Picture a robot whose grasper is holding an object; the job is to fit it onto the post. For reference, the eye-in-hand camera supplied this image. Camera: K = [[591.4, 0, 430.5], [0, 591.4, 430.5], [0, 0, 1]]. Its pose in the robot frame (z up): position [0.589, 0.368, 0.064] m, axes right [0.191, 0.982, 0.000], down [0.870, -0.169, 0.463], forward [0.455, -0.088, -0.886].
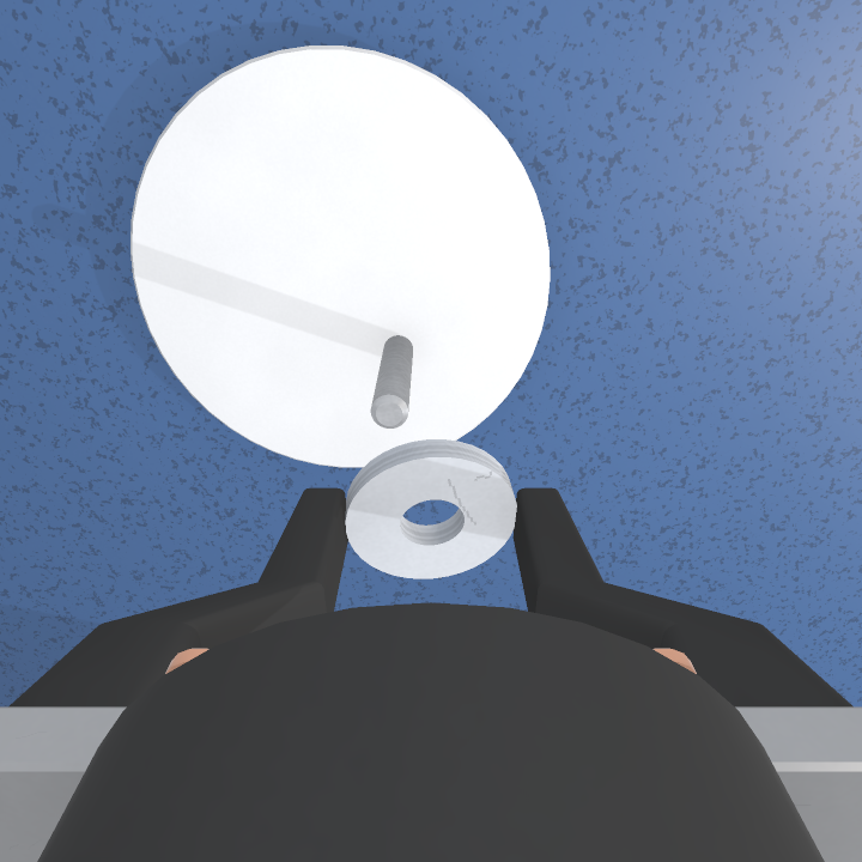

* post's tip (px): (389,414)
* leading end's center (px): (429,503)
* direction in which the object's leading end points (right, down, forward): [-0.10, -0.60, 0.79]
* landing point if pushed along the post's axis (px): (429,414)
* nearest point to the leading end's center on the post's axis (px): (376,503)
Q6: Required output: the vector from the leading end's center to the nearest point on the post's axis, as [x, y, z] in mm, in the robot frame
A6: [-1.7, -8.5, 0.0]
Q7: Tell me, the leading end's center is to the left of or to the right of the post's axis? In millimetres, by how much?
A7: right, 8.6 mm
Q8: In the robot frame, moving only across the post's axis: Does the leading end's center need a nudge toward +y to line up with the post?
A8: no
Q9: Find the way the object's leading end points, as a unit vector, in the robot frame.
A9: [-0.19, -0.07, -0.98]
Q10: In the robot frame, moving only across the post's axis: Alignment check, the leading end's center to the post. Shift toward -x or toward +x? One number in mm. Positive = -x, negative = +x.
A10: 1.7
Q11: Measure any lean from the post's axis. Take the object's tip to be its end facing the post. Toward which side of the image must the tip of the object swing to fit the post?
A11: Right
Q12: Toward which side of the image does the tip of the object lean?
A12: Left
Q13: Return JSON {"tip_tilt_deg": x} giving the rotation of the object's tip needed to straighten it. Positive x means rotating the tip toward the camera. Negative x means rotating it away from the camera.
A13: {"tip_tilt_deg": -9}
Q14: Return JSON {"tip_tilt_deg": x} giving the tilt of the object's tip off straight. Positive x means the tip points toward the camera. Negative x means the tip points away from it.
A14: {"tip_tilt_deg": 9}
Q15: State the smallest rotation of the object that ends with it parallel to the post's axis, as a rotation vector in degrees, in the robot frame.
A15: [4, -11, 0]
